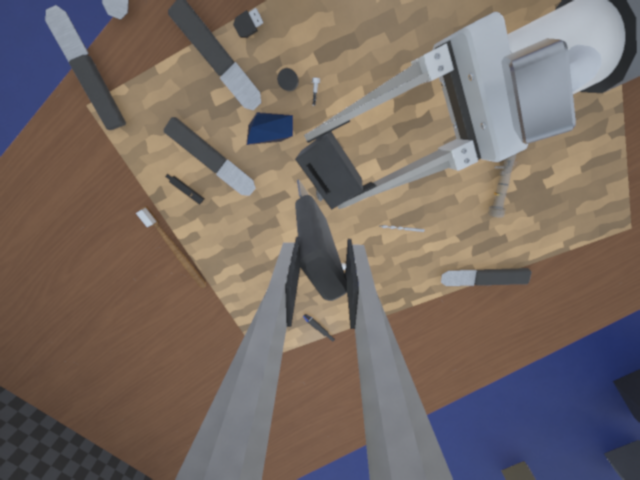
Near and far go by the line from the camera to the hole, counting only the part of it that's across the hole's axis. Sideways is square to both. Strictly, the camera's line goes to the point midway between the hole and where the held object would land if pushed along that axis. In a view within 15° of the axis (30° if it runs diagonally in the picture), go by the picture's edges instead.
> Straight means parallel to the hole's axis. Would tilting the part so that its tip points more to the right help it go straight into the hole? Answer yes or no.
yes
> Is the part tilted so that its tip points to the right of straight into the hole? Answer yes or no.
no
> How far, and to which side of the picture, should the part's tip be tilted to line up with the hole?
9° to the right
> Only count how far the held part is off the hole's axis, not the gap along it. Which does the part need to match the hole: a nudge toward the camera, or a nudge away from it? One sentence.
It needs a nudge toward the camera.
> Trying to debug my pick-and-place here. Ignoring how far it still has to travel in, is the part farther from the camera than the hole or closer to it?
Farther
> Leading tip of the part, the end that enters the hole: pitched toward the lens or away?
Away
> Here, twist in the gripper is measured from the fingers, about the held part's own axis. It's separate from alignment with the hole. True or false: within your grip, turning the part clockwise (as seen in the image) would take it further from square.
False
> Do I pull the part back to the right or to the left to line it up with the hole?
right
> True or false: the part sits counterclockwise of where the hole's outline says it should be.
False.
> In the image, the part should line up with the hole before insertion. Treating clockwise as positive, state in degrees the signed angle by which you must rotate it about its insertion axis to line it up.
-5°
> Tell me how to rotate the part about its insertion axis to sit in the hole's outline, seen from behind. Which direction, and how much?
Counterclockwise, 5 degrees
